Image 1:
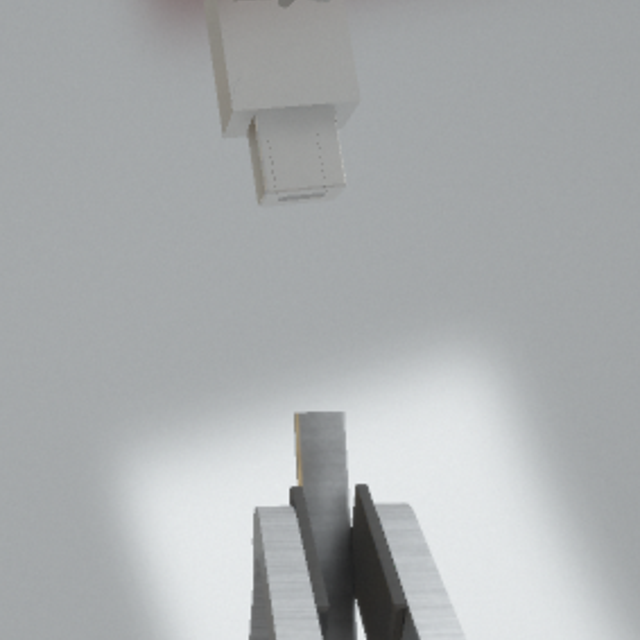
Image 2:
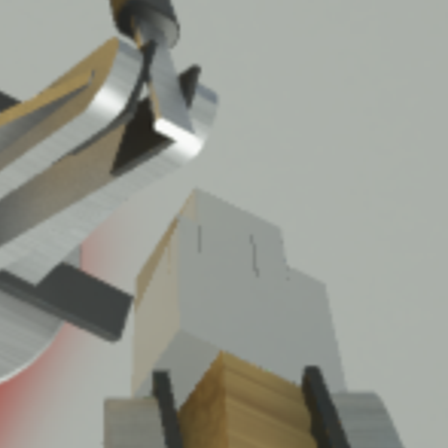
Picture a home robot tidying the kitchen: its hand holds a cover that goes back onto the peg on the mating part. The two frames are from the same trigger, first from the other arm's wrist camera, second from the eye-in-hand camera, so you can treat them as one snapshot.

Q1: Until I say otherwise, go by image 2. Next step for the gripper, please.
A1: Swing the cover's rear end 6° right and 3° away from the camera, pivoting on its leading end. Twist it 5° clockwise, as seen from its rear end. Shift the cover 3 mm left and 3 mm away from the camera. Then push it straight on.
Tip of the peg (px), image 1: (318, 412)
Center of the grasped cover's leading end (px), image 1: (301, 197)
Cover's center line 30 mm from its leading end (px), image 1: (274, 19)
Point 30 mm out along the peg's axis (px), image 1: (308, 217)
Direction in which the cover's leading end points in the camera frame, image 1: [0.13, 0.98, -0.13]
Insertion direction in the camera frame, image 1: [0.03, 0.98, -0.18]
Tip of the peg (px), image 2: (176, 133)
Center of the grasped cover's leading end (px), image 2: (225, 227)
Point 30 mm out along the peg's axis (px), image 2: (203, 231)
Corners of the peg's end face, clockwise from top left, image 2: (160, 118), (198, 139), (192, 147), (154, 127)
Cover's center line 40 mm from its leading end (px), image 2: (241, 424)
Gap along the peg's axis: 35 mm
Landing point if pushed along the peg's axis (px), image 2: (189, 113)
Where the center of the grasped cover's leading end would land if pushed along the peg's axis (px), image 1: (313, 416)
